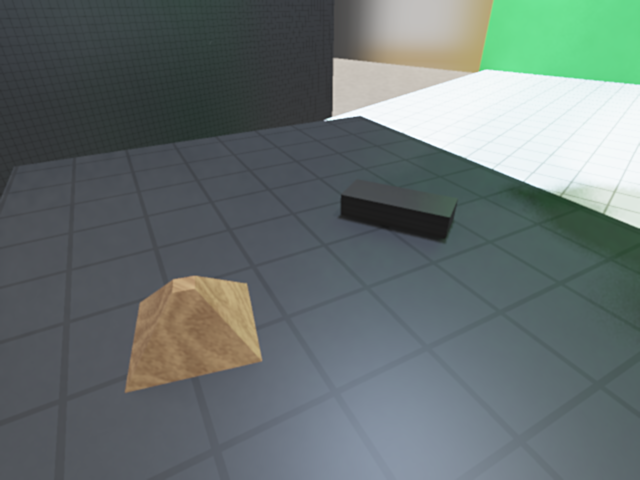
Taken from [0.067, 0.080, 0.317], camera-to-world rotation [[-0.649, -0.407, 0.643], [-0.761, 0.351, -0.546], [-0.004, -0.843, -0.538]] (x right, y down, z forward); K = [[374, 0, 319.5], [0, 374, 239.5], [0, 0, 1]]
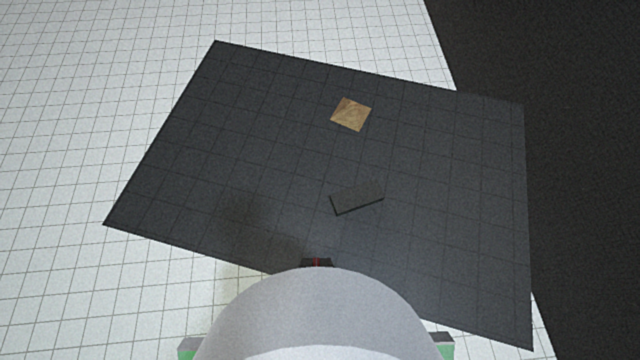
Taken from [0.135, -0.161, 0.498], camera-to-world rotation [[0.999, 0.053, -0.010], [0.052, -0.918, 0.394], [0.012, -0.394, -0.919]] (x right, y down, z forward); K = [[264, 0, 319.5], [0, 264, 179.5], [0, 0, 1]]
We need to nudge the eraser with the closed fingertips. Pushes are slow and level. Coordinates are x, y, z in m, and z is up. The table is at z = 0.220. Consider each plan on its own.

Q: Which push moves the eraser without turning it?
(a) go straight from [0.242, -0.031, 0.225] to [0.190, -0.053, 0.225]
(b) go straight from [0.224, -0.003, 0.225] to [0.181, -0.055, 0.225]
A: (a)
